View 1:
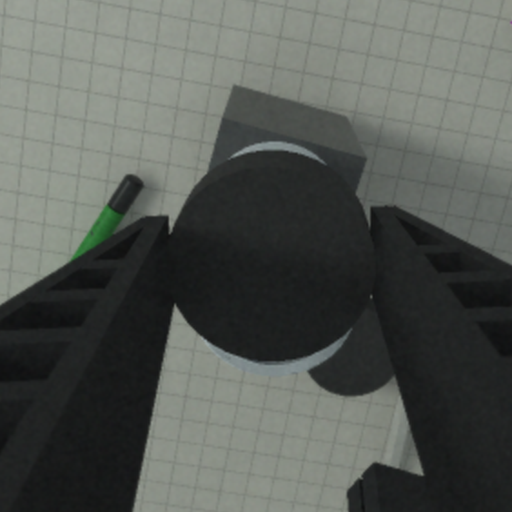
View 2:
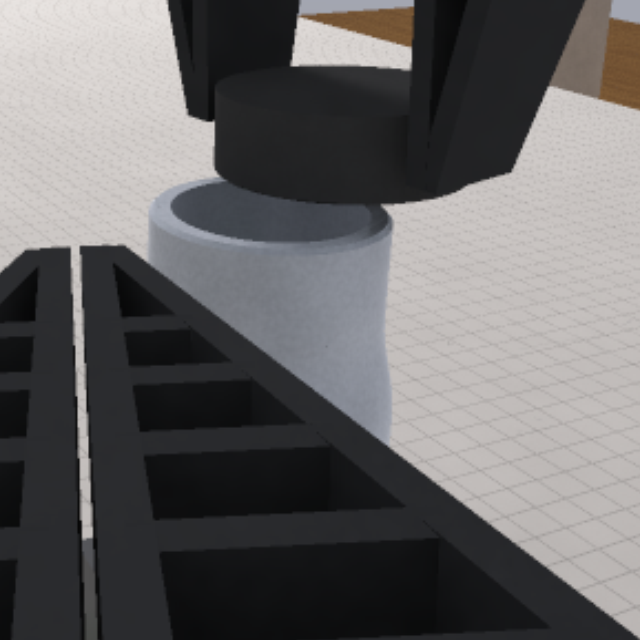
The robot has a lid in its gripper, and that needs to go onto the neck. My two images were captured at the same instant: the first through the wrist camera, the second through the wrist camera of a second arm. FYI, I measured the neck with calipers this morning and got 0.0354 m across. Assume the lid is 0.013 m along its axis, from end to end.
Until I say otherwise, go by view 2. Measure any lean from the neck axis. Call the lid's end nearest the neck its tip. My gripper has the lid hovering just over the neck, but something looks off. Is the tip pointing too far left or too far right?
Too far right.

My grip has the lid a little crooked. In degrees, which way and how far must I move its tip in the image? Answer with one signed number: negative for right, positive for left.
1.6°

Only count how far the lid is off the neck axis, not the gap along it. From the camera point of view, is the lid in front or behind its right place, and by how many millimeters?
Behind, 11.2 mm

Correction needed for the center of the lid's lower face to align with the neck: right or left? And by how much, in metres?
0.0101 m left

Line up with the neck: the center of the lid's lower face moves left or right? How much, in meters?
0.0101 m left
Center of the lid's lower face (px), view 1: (273, 242)
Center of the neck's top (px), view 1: (274, 303)
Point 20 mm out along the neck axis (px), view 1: (274, 352)
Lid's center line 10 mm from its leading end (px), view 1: (271, 262)
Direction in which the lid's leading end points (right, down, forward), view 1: [0.02, -0.28, 0.96]
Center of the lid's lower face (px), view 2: (341, 169)
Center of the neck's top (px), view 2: (270, 209)
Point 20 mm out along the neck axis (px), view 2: (277, 74)
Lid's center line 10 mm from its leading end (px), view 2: (344, 105)
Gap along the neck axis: 0.0034 m
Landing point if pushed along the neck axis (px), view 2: (339, 191)
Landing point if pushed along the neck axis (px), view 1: (273, 236)

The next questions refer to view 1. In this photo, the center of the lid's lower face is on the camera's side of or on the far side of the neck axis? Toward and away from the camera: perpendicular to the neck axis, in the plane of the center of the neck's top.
Camera's side

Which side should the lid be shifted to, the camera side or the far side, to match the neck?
The far side, 15.1 mm.
